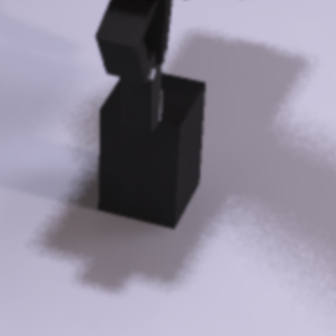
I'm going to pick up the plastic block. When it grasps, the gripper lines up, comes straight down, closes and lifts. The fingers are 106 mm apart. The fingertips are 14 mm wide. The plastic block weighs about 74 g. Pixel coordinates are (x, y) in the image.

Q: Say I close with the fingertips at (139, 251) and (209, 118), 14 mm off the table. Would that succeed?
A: Yes.
